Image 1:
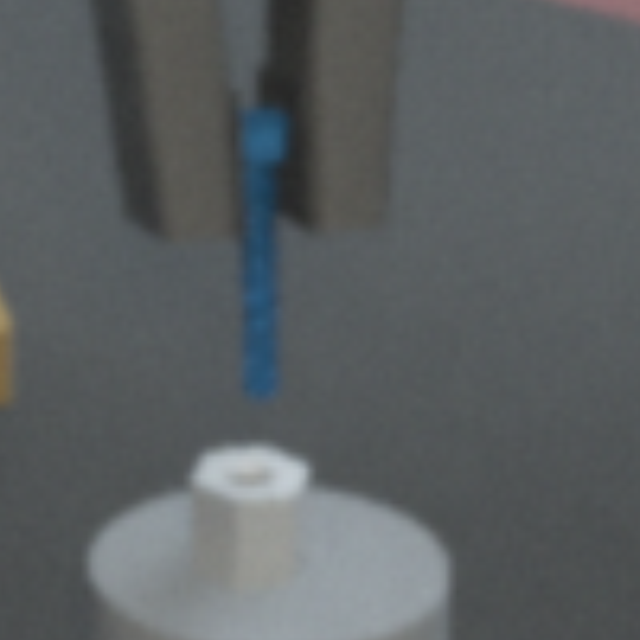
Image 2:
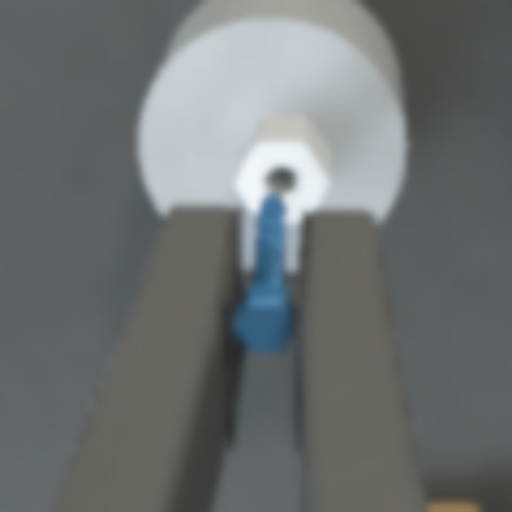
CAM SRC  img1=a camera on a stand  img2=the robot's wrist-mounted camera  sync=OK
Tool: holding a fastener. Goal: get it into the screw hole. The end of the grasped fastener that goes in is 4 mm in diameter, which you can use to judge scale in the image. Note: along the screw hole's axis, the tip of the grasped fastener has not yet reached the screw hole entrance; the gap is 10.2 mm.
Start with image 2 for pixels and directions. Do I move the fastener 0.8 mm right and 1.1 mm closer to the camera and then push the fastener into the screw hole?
Not yet. That move goes the wrong way. Tilt the fastener's tail end 2° left, pivoting on its tip. Move the fastener 0.8 mm right and 1.1 mm farther from the camera. Then guide it straight in.
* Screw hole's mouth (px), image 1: [250, 474]
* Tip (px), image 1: [261, 392]
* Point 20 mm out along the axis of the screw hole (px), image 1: [254, 303]
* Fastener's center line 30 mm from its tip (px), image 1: [256, 132]
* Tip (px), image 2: [272, 205]
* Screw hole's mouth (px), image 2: [282, 183]
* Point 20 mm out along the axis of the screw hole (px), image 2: [272, 248]
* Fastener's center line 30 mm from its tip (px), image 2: [266, 321]
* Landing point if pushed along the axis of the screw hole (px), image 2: [277, 174]
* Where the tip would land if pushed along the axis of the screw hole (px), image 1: [259, 478]
